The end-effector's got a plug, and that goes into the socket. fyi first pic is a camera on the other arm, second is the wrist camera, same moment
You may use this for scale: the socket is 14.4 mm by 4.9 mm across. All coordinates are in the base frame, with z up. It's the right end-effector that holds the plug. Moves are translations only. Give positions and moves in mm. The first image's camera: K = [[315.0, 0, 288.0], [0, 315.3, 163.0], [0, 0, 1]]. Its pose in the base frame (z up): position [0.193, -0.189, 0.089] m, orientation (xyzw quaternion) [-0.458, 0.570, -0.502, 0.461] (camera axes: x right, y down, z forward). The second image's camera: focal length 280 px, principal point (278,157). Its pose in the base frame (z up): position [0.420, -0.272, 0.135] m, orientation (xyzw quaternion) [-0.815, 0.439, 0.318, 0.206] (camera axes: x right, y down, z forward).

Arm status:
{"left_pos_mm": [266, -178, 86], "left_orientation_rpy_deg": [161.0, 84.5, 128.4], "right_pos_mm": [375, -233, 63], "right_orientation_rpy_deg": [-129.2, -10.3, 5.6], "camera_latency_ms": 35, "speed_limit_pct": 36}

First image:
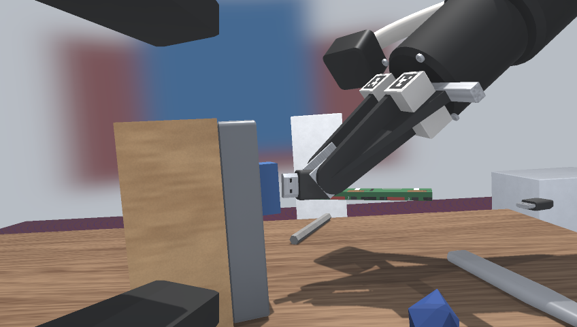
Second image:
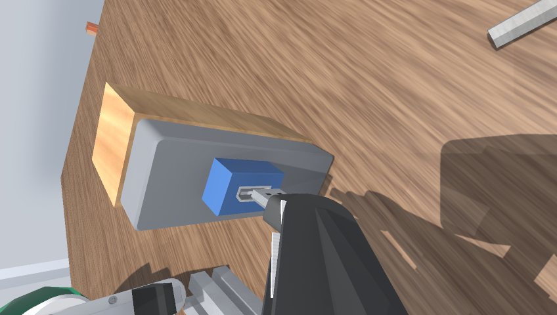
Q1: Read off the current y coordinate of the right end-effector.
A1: -233
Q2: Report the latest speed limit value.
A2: 36%
